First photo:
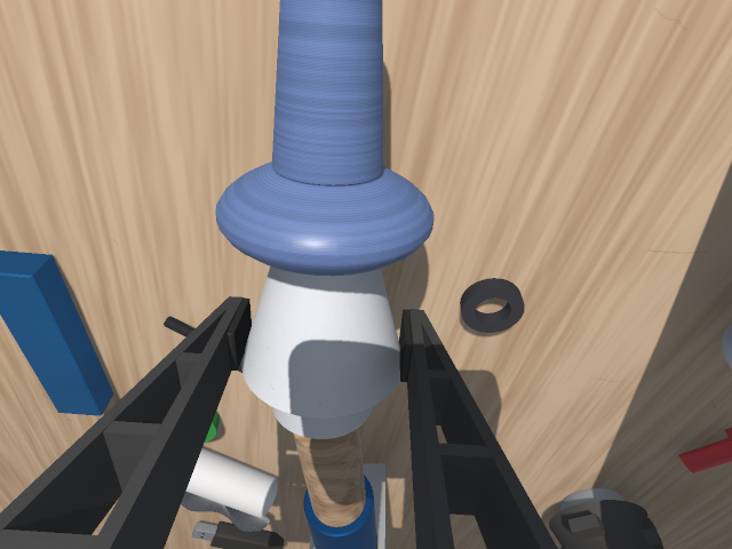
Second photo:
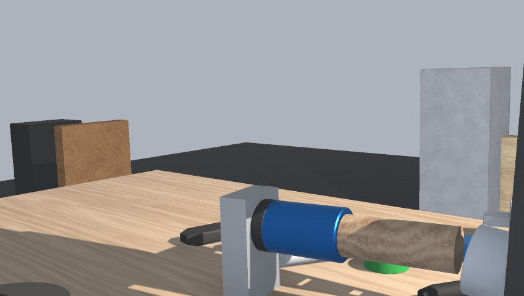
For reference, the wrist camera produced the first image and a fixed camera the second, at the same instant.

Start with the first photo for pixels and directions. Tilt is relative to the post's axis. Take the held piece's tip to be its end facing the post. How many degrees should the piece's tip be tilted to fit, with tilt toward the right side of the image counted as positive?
8°
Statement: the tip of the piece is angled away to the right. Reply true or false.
false
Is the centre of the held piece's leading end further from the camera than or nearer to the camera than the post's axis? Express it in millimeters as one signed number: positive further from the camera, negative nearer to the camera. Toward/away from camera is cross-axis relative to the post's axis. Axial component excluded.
+2.9
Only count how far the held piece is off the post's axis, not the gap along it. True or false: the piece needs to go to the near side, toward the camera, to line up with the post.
True
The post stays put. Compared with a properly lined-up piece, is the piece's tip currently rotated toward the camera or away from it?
The tip is rotated 7° toward the camera.
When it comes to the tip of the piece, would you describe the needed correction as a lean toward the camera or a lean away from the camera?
Away
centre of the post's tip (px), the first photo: (324, 418)
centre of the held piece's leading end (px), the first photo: (322, 398)
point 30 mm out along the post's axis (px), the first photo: (312, 348)
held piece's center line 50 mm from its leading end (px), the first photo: (326, 242)
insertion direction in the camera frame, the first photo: [0.05, 0.78, 0.63]
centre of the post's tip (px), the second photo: (459, 250)
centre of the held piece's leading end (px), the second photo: (473, 258)
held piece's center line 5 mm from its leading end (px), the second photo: (485, 262)
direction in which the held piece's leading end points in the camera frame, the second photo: [-0.79, -0.21, 0.58]
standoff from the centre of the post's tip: 5.3 mm
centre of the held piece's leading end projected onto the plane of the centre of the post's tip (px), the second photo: (459, 256)
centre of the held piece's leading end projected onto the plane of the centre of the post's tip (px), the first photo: (324, 409)
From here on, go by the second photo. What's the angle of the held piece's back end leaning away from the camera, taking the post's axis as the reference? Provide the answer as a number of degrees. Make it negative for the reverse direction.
-3
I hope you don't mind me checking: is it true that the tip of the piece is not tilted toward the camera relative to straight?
Yes
